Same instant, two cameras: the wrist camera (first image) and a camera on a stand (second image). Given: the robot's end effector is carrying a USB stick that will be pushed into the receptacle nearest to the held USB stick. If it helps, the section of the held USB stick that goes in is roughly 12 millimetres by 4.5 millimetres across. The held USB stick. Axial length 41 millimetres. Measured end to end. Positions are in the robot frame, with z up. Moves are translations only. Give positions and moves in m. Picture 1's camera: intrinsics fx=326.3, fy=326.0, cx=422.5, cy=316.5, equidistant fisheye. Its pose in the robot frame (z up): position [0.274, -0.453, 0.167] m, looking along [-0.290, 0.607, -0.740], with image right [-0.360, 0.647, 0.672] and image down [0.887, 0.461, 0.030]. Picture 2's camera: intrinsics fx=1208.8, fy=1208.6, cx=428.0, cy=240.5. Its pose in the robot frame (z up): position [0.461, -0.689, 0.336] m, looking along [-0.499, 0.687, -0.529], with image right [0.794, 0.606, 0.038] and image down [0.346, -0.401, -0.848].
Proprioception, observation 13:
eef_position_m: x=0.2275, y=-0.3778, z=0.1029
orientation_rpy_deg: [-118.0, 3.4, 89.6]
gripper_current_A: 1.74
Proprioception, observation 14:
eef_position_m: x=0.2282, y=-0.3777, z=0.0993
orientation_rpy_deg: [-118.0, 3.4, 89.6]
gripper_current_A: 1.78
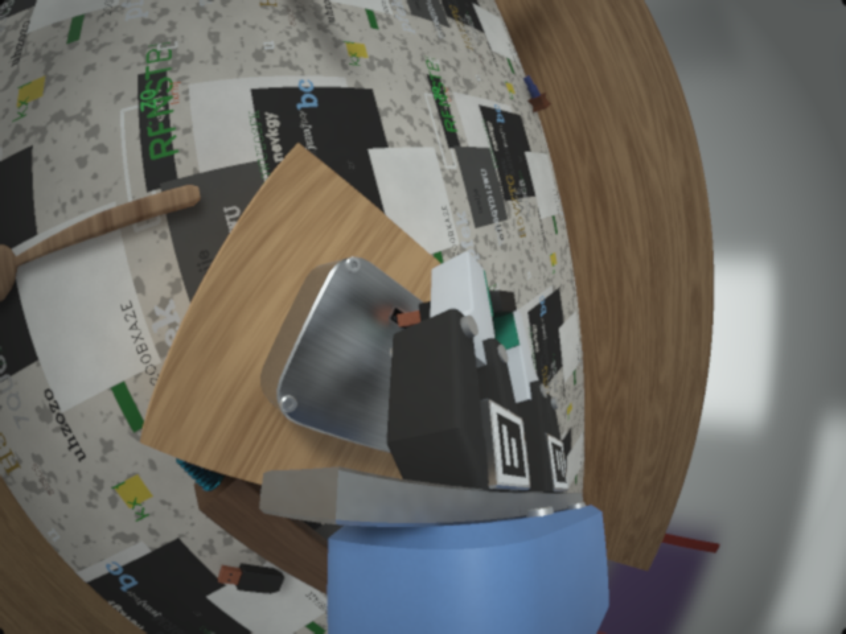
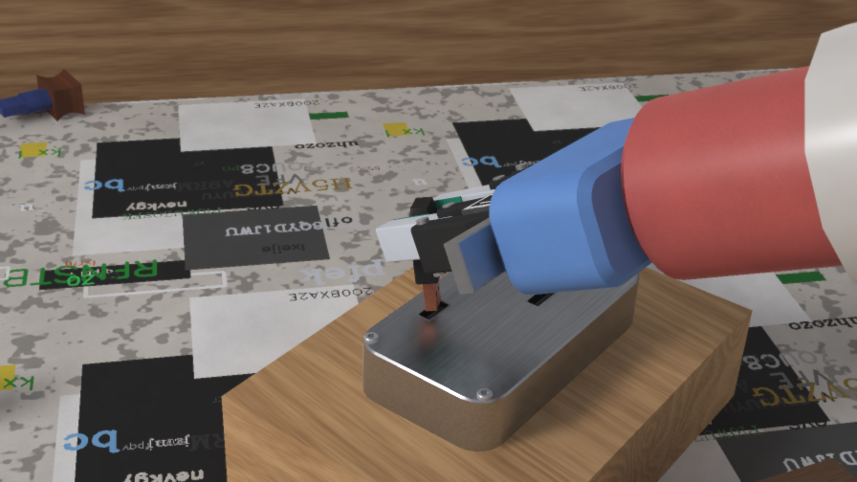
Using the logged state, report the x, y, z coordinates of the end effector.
x=0.2282, y=-0.3777, z=0.0993
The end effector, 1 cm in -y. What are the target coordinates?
x=0.2282, y=-0.3877, z=0.0993
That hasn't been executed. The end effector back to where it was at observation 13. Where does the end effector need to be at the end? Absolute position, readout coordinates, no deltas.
x=0.2275, y=-0.3778, z=0.1029
